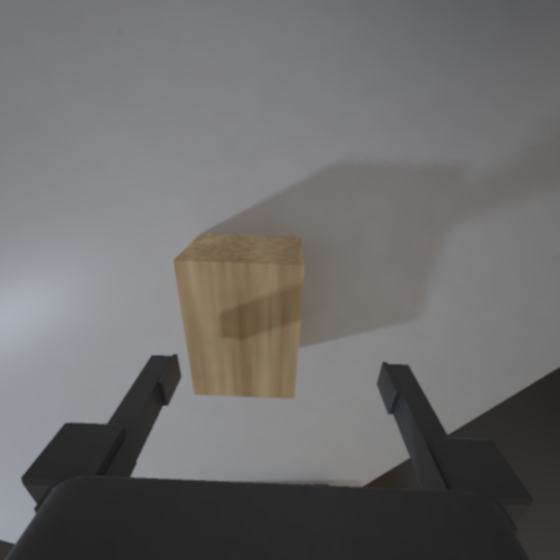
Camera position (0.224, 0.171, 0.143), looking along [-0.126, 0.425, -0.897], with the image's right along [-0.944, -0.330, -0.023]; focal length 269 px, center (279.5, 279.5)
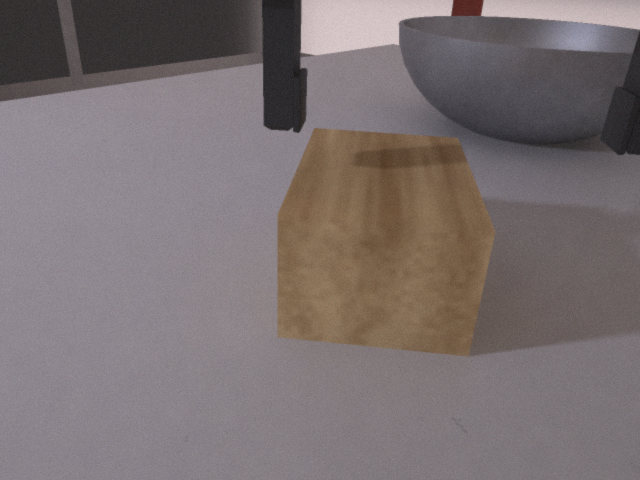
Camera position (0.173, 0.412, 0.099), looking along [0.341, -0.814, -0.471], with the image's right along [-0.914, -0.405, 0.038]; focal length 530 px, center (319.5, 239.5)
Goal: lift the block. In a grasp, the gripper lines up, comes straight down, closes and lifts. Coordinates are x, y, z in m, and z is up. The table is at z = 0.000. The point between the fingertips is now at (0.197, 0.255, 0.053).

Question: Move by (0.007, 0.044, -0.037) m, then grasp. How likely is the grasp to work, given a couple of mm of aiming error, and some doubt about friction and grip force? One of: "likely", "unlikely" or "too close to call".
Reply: too close to call

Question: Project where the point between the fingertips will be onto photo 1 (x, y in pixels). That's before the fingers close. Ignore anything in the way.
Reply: (247, 371)

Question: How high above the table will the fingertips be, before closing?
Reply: 0.017 m

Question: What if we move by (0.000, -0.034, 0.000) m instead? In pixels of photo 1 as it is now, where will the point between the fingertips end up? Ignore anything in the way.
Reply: (307, 308)

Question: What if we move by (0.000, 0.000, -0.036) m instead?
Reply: (280, 321)

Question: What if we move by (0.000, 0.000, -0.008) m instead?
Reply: (279, 356)

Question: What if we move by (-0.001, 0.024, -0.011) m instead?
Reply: (267, 385)

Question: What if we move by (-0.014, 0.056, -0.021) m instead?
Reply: (272, 414)

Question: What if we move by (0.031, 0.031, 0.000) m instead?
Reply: (197, 397)

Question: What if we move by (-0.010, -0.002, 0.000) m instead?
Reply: (302, 371)

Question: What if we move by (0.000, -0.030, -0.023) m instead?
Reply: (301, 289)
